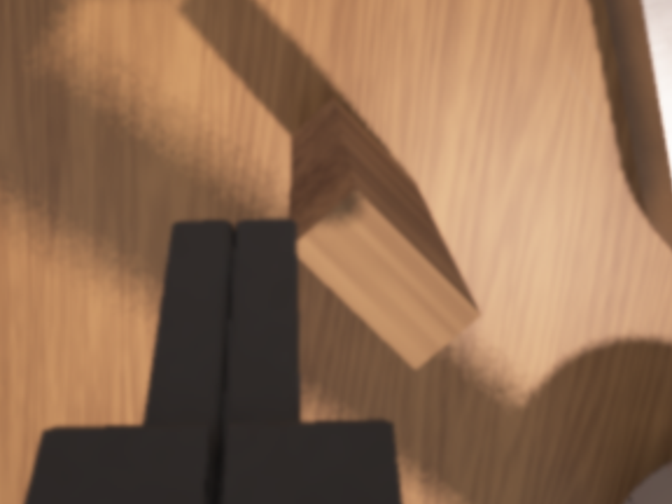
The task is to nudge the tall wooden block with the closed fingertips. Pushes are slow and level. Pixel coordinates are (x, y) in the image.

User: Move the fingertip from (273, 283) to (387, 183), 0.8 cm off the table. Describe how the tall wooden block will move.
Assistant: It slides, and turns counterclockwise by about 50° (seen from above).
